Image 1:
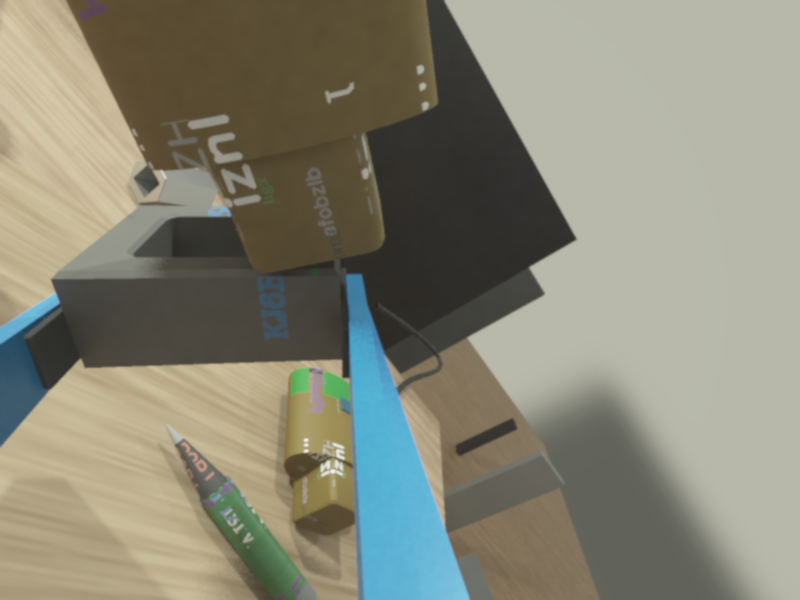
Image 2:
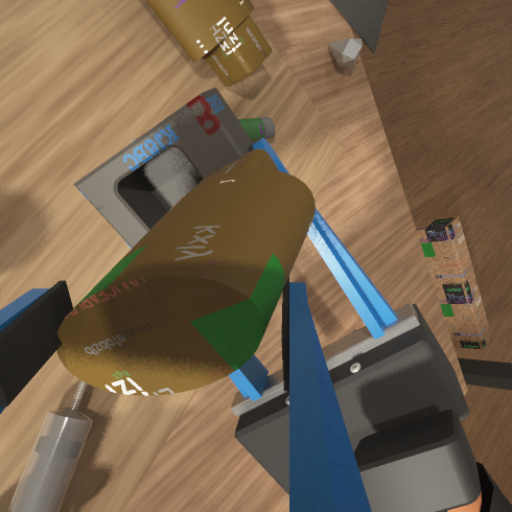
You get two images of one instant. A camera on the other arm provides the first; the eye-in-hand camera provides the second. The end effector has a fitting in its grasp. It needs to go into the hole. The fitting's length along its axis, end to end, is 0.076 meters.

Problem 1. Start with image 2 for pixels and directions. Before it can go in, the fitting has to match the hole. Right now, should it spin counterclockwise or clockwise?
counterclockwise
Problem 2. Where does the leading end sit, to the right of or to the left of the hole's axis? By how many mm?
Right, 31 mm
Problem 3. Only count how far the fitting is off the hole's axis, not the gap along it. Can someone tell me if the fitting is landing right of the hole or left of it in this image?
It's landing right of it.
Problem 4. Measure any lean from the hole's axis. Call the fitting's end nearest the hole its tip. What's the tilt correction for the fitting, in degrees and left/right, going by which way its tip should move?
10.4° left
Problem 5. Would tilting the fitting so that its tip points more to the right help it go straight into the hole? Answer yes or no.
no
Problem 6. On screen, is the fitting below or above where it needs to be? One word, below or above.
above
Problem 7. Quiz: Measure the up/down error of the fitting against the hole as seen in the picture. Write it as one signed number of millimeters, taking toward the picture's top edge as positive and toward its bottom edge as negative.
+2 mm
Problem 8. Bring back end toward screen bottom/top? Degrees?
Toward screen top, 8.7°
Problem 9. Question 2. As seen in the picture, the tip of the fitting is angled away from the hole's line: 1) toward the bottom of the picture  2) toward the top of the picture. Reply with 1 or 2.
2
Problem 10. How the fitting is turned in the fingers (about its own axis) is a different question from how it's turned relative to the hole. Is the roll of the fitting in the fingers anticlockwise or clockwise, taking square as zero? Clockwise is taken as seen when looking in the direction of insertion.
Anticlockwise
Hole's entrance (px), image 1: (211, 231)
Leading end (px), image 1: (323, 235)
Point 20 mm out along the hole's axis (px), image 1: (196, 148)
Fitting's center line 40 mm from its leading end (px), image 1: (261, 29)
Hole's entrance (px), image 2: (170, 200)
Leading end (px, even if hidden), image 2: (255, 196)
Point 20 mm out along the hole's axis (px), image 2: (152, 218)
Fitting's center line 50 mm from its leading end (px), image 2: (199, 277)
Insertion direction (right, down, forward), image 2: [-0.05, -0.51, 0.86]
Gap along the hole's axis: 4 mm
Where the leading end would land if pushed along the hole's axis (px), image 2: (257, 192)
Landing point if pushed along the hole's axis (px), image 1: (323, 253)
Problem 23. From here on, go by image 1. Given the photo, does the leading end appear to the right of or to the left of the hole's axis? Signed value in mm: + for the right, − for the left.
+25
